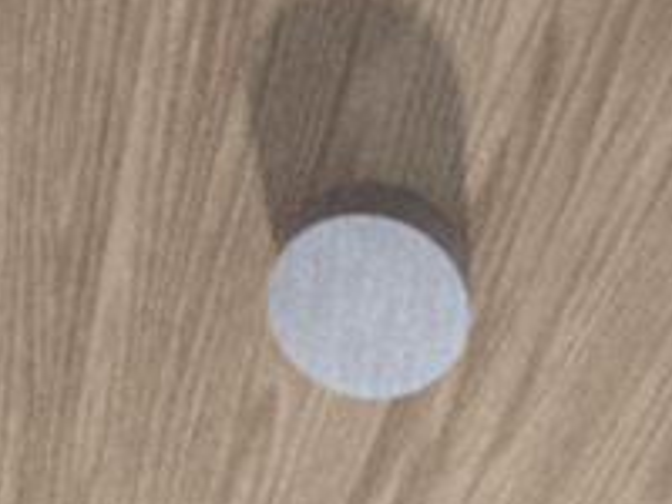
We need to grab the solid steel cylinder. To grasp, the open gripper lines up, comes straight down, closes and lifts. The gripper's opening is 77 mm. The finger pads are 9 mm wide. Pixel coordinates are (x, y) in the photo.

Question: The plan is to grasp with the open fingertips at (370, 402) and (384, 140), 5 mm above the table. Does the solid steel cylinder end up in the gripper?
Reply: Yes.
